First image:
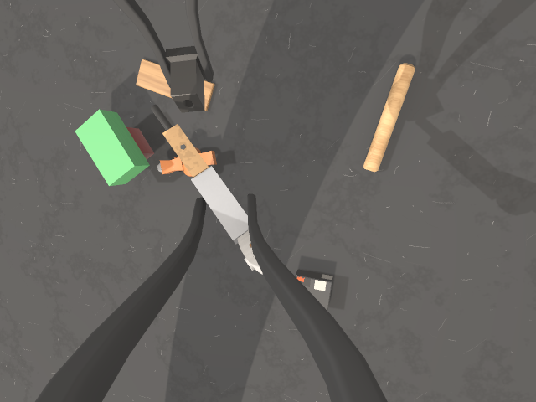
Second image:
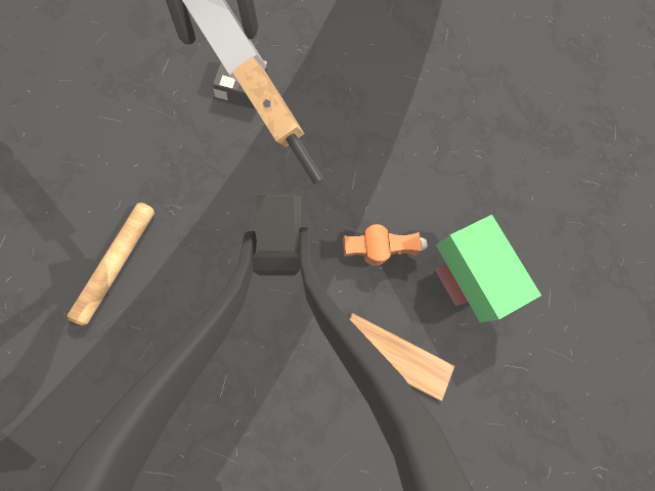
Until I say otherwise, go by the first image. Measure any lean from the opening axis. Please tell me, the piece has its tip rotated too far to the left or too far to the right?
Too far to the left.
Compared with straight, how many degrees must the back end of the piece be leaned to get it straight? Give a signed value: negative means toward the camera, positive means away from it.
+12°
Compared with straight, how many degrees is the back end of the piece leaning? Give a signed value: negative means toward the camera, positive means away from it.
-12°
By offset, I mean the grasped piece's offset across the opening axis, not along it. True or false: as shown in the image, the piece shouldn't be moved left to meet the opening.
True
